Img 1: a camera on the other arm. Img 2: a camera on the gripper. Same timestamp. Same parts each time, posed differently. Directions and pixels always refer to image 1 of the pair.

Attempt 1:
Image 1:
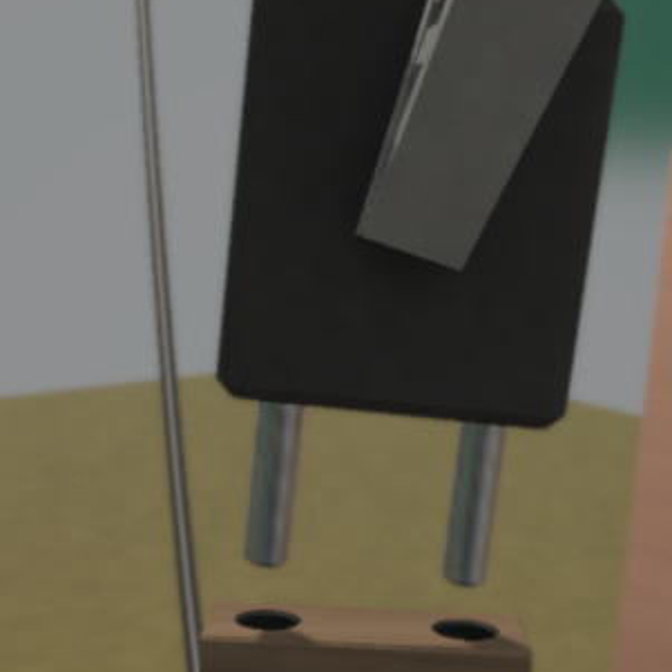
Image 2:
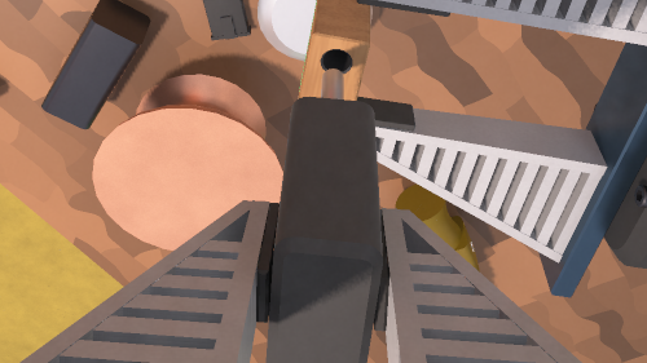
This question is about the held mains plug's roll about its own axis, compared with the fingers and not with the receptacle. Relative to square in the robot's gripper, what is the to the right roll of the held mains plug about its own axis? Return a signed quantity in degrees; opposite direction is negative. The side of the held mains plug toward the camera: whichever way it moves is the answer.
-3
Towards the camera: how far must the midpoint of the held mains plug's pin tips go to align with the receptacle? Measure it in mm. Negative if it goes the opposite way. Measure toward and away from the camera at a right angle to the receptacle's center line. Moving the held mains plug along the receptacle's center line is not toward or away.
0
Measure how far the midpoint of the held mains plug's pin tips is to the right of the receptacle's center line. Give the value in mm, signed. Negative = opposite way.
0

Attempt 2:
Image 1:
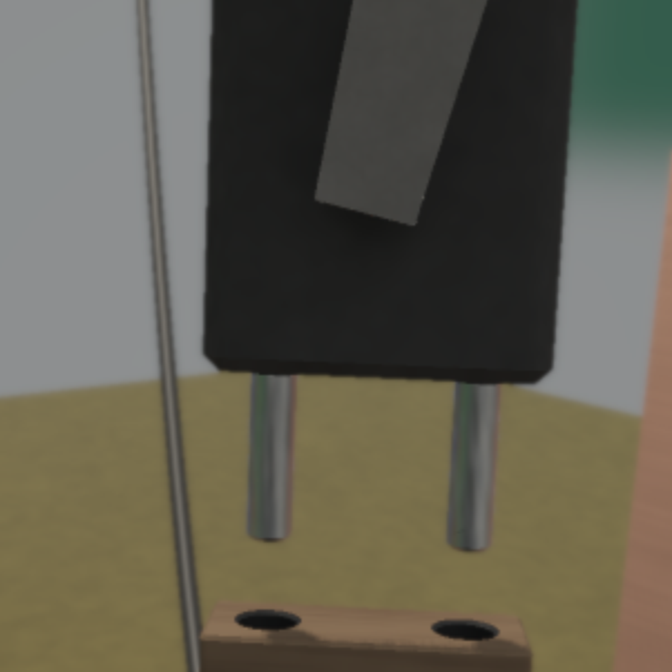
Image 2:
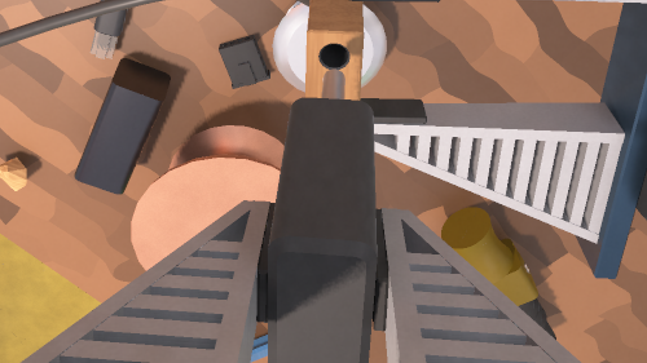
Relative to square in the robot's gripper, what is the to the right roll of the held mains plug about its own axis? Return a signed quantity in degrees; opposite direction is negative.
0
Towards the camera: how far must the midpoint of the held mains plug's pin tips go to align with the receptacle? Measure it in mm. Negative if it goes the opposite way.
0
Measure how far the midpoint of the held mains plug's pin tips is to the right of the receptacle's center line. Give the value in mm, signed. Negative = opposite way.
0

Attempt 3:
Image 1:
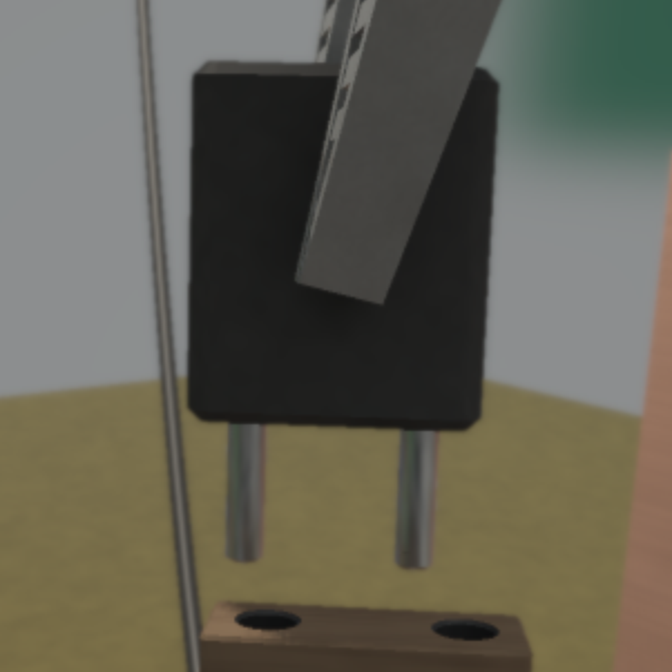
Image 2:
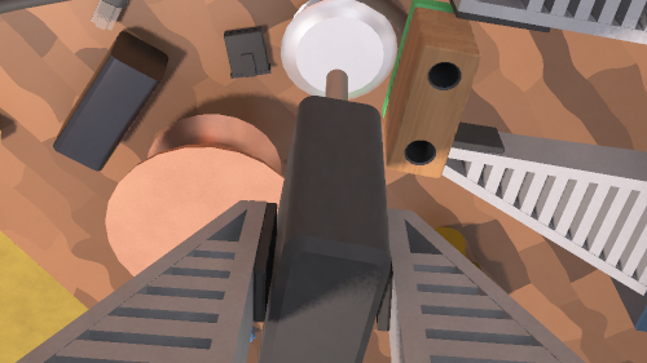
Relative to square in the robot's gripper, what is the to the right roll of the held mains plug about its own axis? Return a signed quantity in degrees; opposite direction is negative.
-8
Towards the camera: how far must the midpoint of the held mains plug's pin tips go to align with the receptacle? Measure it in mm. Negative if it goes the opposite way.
20
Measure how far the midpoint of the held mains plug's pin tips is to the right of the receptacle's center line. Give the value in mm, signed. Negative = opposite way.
-4

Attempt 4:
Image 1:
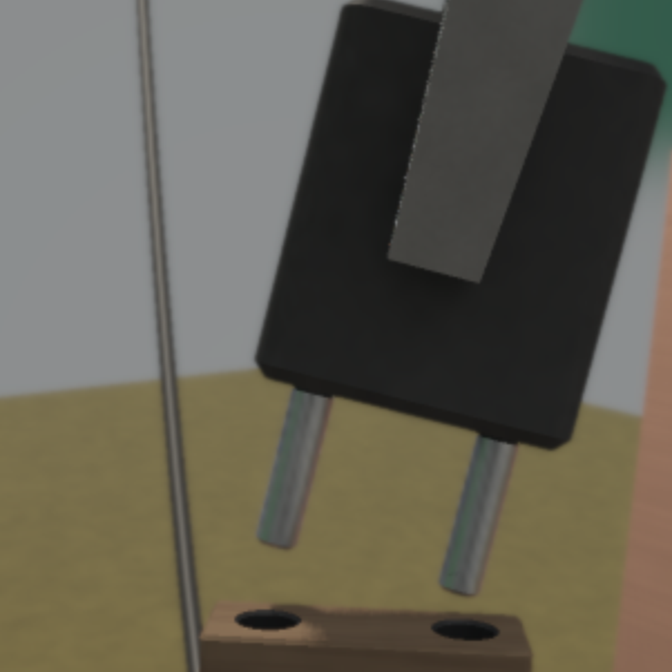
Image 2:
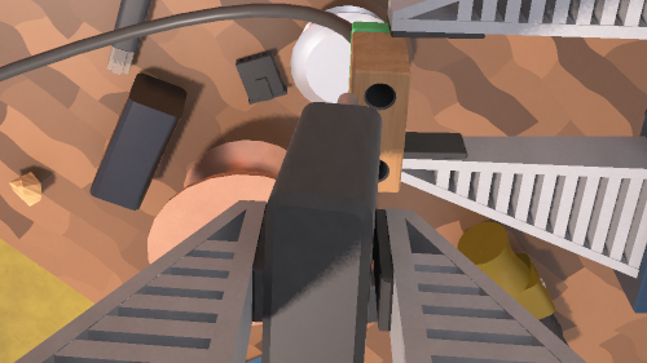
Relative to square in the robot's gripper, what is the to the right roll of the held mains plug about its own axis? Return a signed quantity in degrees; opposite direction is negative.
-1
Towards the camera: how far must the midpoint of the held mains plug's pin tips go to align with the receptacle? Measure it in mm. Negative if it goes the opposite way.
7
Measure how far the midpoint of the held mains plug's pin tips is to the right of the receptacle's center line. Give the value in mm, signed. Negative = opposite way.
0

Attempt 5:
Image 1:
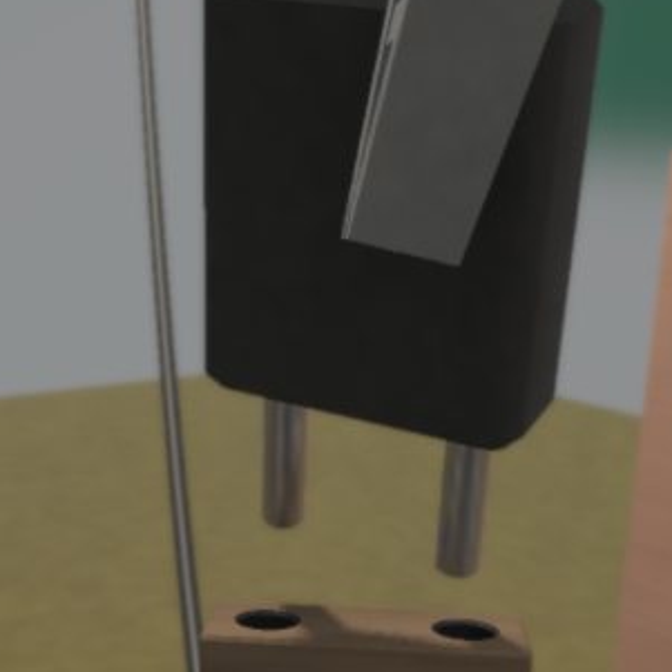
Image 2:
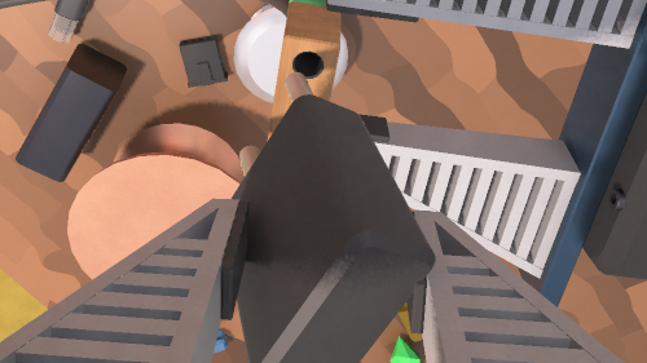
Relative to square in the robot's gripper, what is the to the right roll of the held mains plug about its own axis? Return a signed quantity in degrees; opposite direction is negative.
-30
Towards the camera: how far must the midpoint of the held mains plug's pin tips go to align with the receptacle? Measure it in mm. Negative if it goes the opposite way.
6
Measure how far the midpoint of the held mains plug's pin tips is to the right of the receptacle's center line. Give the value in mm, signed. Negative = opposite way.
0

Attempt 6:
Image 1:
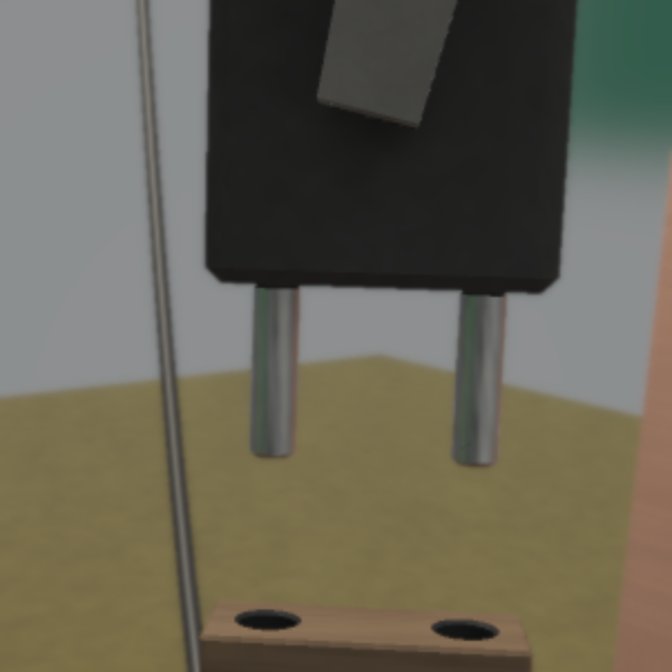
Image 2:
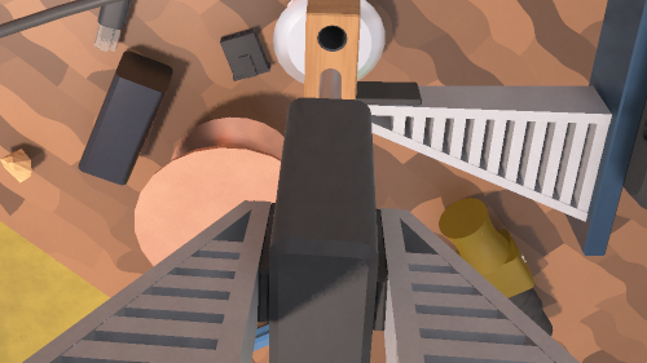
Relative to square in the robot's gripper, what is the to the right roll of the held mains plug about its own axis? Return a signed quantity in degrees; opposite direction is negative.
0
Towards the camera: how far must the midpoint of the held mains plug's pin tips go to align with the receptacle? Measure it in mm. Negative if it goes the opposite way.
0
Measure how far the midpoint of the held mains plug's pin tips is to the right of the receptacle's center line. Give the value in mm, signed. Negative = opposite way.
0
